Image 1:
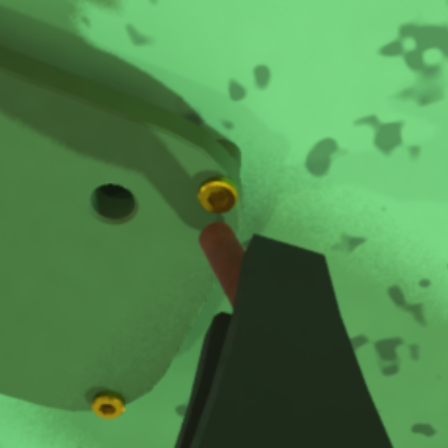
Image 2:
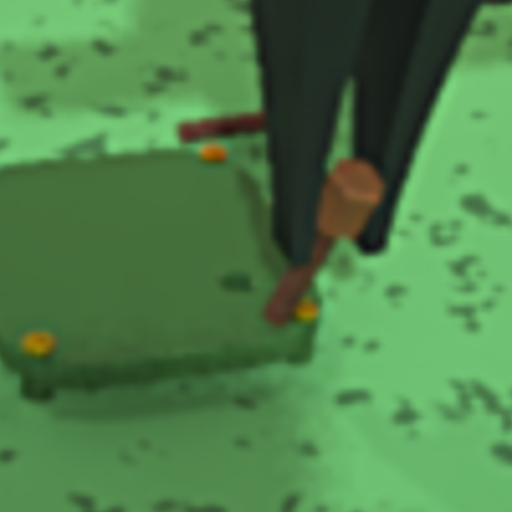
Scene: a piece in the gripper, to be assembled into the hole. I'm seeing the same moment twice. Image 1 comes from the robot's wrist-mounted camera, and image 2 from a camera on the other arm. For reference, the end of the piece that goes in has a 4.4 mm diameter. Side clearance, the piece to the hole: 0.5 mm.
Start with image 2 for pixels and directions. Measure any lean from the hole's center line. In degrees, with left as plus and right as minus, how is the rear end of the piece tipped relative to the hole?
-19°

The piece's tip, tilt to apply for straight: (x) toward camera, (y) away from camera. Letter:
x

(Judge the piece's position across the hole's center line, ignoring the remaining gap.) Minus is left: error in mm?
6 mm

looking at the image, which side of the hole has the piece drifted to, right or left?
right

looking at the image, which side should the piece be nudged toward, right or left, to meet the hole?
left

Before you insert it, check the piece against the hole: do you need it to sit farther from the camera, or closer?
Farther

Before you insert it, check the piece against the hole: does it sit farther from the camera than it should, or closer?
Closer

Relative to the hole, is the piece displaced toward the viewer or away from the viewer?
Toward the viewer
